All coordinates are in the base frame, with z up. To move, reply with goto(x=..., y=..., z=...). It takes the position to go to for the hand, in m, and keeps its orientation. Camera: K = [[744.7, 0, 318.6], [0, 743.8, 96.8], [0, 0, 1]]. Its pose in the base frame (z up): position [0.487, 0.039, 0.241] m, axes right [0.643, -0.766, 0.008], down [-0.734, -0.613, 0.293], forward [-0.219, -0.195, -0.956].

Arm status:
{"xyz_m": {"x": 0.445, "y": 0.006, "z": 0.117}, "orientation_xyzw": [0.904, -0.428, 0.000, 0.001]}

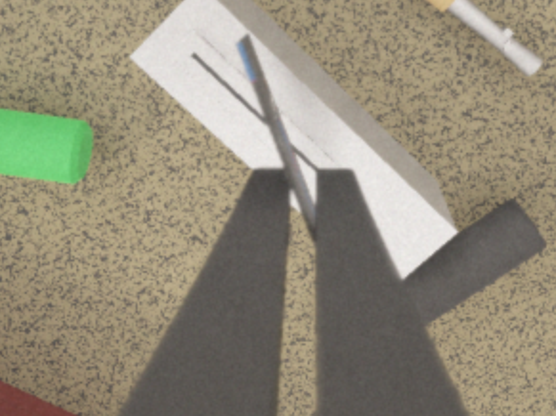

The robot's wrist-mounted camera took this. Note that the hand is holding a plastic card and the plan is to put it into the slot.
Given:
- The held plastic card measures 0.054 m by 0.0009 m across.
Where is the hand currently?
{"x": 0.445, "y": 0.006, "z": 0.117}

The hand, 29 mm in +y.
goto(x=0.445, y=0.035, z=0.117)

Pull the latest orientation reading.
[0.904, -0.428, 0.000, 0.001]

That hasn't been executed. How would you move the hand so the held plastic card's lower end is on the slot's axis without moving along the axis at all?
goto(x=0.439, y=0.009, z=0.117)
